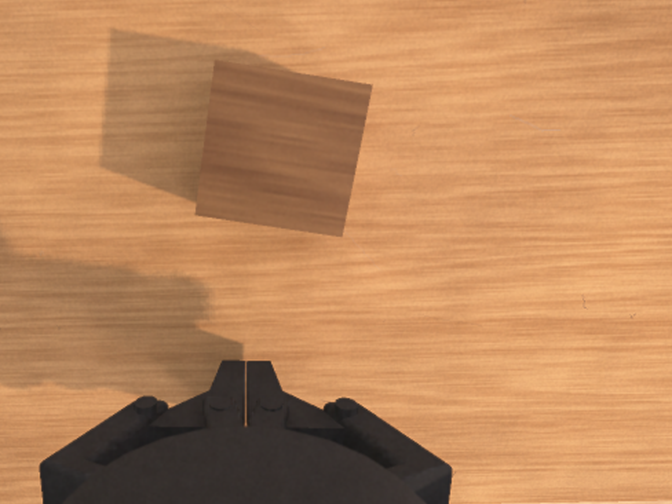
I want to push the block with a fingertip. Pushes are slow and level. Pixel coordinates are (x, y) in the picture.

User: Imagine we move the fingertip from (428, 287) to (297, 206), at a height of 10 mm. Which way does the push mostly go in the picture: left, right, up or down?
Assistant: left

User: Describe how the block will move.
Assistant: It slides, and turns clockwise by about 35° (seen from above).
